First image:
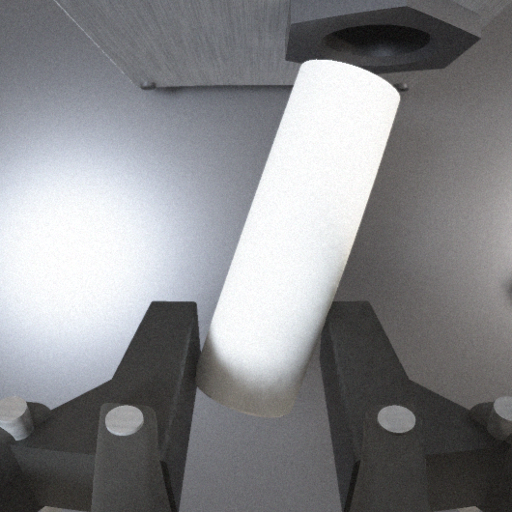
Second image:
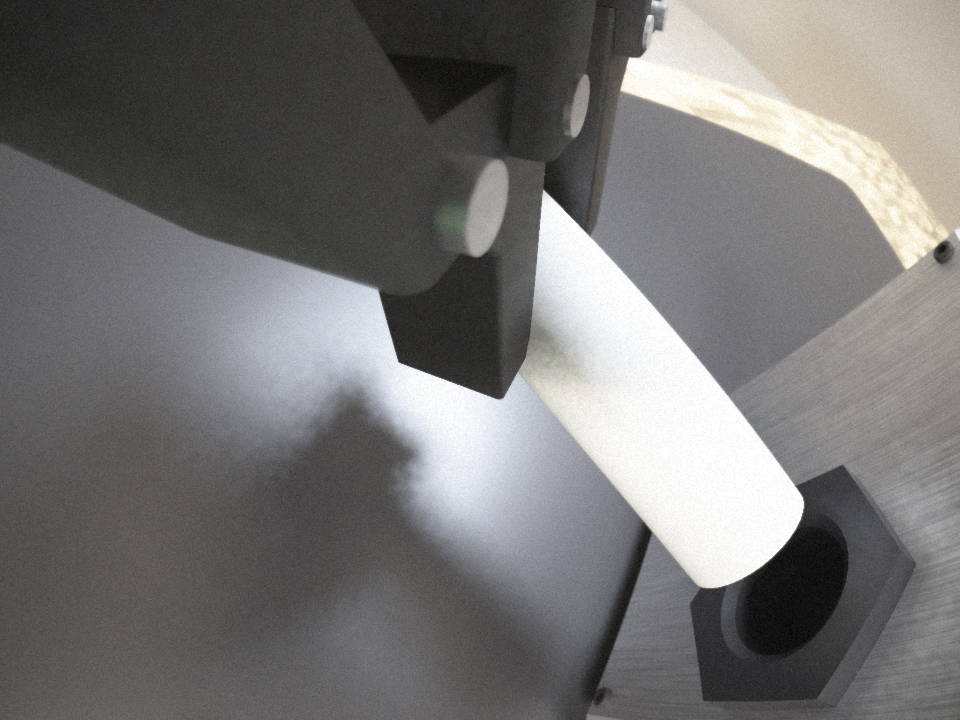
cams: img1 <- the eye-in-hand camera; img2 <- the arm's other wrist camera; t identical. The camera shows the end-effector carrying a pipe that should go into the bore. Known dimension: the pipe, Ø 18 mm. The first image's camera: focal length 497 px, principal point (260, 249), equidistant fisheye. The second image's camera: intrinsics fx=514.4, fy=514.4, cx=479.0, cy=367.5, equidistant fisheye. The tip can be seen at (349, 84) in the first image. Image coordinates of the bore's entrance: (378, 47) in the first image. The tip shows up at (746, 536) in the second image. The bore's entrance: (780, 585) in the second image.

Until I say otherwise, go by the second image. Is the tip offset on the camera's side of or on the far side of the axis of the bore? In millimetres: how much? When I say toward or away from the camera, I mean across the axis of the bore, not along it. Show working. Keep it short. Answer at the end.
The second image: tip at (746, 536), bore at (780, 585)
The first image: tip at (349, 84), bore at (378, 47)
Let g be the gap along the axis, d the offset away from the second image's camera, and s the offset downward in the second image
s ≈ -2.9 mm
In the second image it looks 7.6 mm out along the axis: 0.72 g + 0.7 d + 0.02 s = 7.6
In the first image it looks -5.2 mm across the axis (right is positive): -0.76 d + 0.66 s = -5.2
Solving: g = 6.4 mm, d = 4.3 mm
Answer: far side, 4.3 mm
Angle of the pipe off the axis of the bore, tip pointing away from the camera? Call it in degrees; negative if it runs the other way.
-10
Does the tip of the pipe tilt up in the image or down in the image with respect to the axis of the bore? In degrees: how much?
down, 16°
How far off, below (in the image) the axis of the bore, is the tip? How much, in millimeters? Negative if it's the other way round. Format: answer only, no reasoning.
-2.9
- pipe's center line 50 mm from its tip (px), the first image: (254, 359)
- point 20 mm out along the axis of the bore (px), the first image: (381, 160)
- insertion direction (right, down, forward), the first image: [0.00, -1.00, -0.06]
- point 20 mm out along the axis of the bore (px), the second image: (675, 518)
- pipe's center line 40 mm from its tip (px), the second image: (551, 301)
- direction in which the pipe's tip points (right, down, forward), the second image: [0.64, 0.76, -0.13]
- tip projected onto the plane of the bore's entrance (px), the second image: (775, 556)
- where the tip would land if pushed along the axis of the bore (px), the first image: (348, 49)
